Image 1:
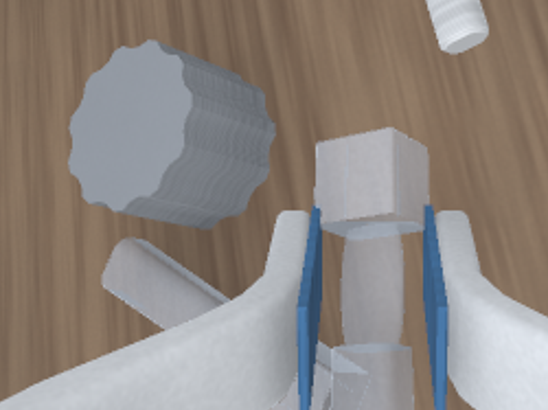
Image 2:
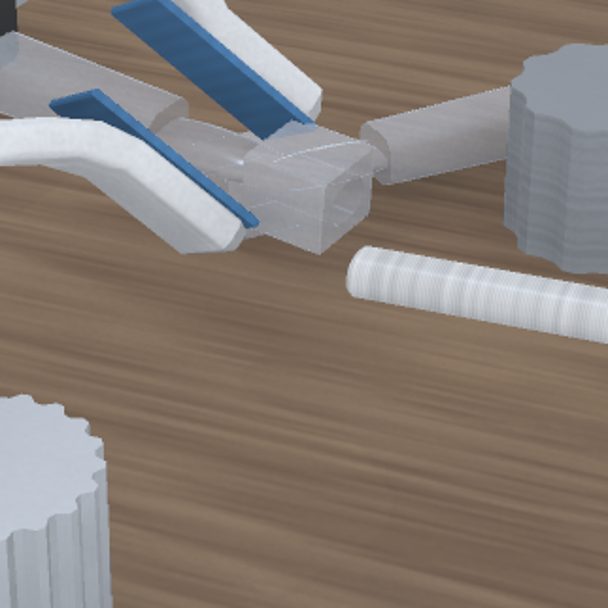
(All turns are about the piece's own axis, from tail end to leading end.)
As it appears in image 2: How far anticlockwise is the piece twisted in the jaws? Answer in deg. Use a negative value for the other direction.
-32

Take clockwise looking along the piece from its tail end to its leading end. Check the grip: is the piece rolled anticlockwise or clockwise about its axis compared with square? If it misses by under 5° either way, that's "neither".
anticlockwise

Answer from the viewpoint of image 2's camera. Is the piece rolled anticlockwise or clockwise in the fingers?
clockwise
